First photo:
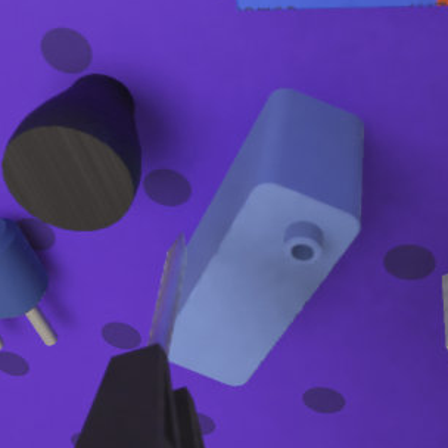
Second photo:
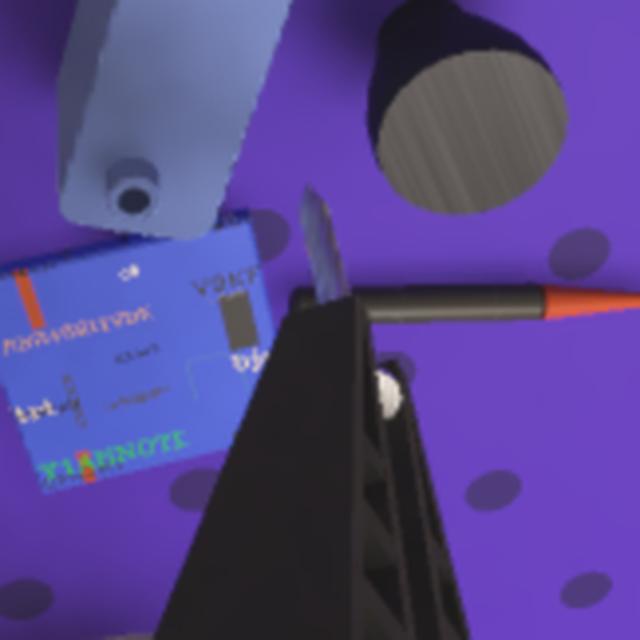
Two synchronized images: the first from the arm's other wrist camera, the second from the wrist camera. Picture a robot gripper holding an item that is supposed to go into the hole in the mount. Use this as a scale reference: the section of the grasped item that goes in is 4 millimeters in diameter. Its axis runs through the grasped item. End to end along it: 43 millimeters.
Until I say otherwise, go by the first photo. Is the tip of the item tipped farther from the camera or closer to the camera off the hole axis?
Closer
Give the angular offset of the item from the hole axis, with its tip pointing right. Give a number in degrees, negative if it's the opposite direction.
-2
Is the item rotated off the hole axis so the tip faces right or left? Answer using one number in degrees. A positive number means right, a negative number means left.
-2
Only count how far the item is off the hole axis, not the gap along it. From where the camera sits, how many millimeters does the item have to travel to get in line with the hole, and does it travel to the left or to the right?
24 mm, to the right
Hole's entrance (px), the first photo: [302, 252]
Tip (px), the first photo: [182, 233]
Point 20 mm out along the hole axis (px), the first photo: [293, 331]
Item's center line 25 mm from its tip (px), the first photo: [161, 333]
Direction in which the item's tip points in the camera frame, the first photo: [0.19, -0.65, 0.74]
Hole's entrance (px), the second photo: [133, 201]
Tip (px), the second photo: [307, 185]
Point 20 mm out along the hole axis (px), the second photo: [142, 298]
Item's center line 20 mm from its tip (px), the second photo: [329, 274]
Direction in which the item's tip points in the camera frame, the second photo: [-0.14, -0.44, 0.89]
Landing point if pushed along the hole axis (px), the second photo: [307, 184]
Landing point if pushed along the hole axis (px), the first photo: [182, 232]
